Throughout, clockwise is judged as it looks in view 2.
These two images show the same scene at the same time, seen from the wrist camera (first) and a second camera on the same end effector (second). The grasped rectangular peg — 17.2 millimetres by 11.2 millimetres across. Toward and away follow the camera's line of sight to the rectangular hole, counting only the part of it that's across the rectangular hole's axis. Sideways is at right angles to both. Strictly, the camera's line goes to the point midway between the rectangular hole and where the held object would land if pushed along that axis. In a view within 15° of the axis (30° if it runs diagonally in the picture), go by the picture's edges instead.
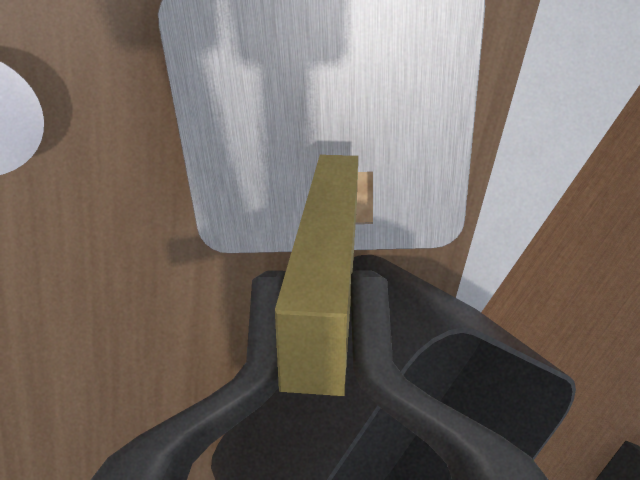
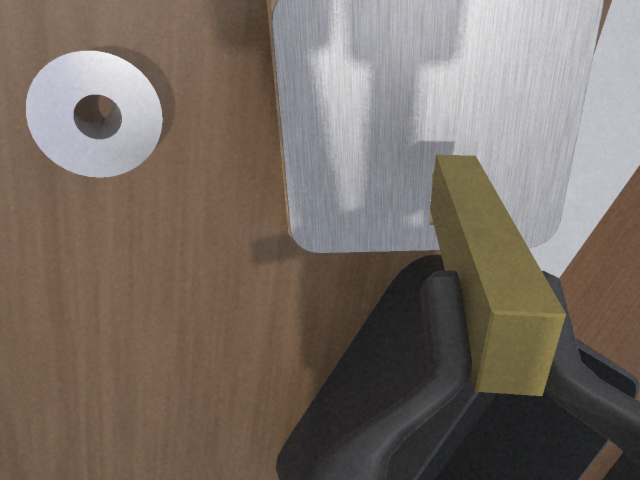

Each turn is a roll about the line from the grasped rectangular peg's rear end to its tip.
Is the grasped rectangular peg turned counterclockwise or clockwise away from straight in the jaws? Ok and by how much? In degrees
0 deg
